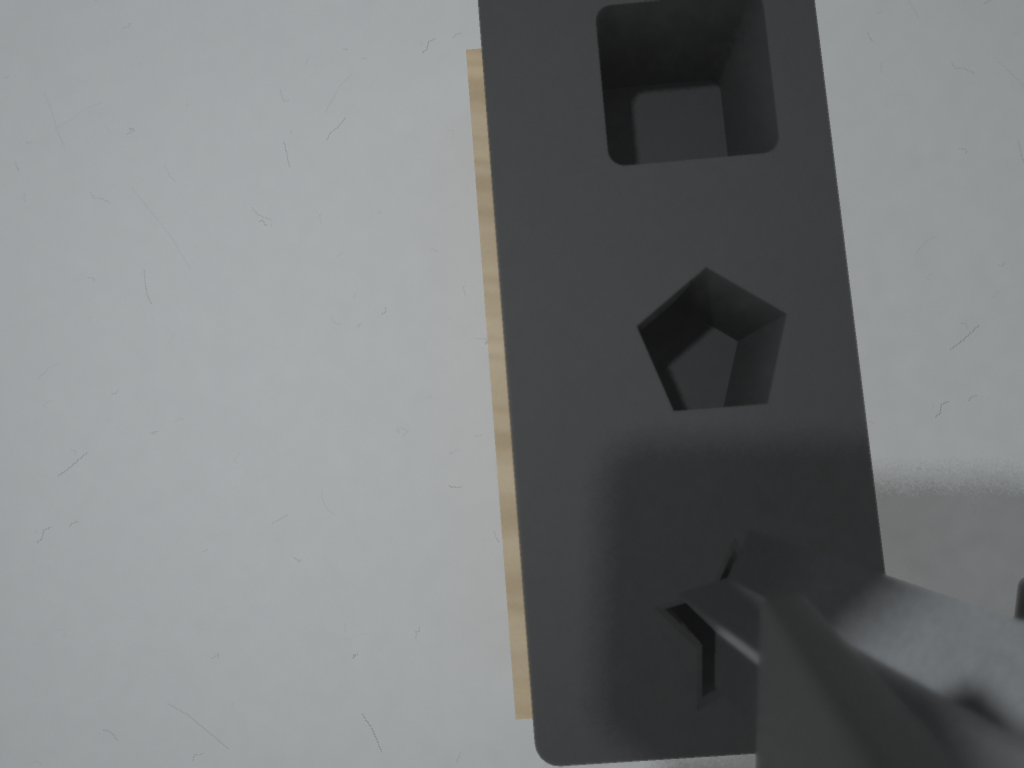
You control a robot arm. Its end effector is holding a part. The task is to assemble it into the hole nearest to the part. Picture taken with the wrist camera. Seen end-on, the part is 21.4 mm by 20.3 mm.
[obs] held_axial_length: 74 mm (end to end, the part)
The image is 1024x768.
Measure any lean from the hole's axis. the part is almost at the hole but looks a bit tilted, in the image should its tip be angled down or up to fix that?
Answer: its tip should be angled down.
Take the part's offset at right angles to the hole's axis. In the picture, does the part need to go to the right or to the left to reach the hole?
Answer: It needs to go to the right.
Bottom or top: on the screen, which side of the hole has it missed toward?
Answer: top
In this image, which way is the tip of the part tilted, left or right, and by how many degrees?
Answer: Left, 6 degrees
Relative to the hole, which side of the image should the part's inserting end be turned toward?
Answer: Right
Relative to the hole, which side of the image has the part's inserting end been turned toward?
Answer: Left
